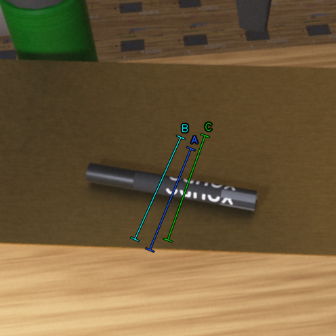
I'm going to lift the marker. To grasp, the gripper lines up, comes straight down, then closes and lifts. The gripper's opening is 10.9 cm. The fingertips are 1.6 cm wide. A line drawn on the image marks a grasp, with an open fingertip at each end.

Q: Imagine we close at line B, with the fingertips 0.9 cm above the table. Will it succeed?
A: Yes
